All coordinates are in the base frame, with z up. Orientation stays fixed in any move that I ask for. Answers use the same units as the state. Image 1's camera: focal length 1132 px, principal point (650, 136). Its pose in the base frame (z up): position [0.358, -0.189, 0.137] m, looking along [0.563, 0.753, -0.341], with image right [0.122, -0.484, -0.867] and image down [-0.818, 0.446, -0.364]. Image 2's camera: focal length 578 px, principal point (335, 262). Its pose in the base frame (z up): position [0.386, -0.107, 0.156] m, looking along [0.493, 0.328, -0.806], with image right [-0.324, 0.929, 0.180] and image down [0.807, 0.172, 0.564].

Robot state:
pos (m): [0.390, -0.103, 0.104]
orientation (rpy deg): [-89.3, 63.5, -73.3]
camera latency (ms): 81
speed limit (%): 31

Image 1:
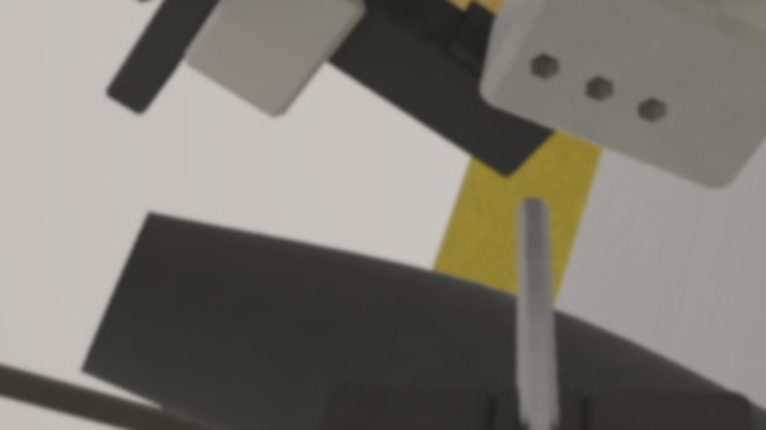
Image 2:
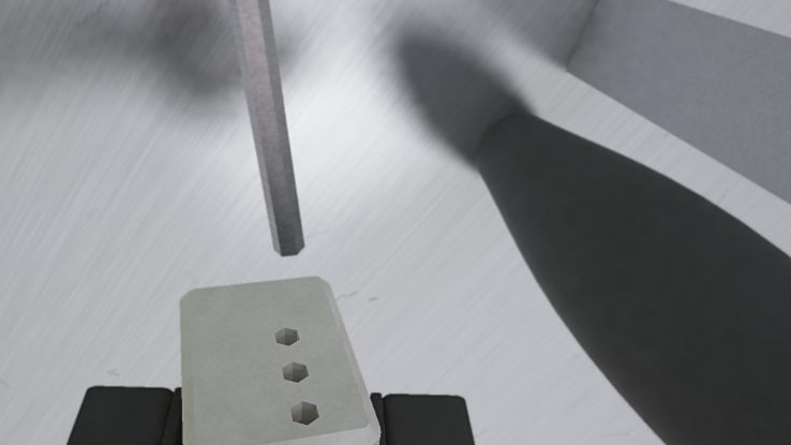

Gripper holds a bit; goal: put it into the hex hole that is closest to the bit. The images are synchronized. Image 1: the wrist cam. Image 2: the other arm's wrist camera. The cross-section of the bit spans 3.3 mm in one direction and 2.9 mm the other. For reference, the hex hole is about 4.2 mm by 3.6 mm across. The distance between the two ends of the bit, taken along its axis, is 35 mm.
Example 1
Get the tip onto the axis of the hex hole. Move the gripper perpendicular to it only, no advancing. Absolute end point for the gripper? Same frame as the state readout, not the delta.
[0.389, -0.101, 0.104]

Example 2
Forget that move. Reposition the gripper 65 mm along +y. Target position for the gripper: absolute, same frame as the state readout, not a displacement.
[0.390, -0.038, 0.104]
